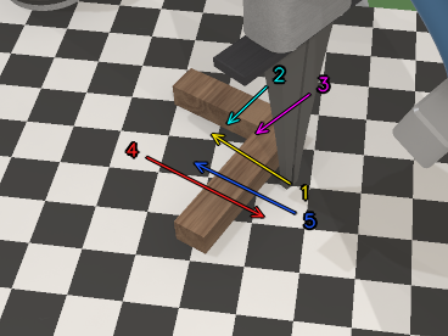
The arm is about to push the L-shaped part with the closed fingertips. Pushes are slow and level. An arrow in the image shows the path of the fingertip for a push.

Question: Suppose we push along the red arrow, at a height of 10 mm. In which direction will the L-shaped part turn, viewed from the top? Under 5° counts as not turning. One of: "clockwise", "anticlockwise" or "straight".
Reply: anticlockwise
